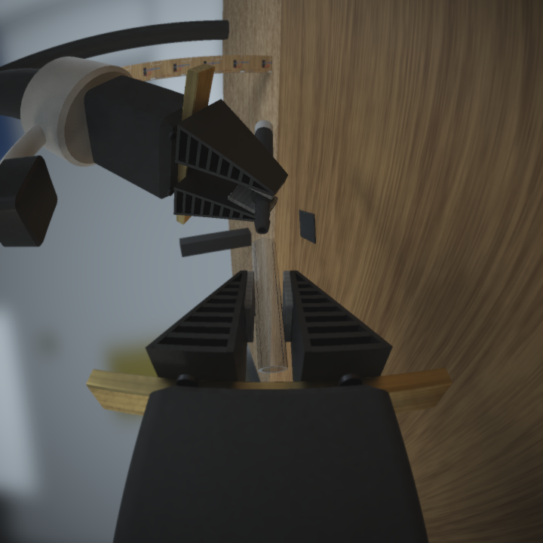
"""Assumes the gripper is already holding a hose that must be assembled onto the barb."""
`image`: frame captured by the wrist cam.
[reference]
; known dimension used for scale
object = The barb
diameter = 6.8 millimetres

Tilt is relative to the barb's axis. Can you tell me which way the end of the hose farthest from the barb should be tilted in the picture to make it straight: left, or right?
Left

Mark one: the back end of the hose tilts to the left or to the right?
right

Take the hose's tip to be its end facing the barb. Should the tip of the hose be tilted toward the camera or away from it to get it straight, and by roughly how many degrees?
Toward the camera, 2°

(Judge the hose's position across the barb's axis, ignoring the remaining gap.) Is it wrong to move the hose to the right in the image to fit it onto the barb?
Yes

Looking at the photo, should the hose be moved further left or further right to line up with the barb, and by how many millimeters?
Further left, 0.8 mm

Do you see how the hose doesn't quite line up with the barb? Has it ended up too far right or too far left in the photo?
It's ended up too far right.

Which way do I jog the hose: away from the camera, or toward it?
toward

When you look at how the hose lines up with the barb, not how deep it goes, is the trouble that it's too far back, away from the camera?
Yes
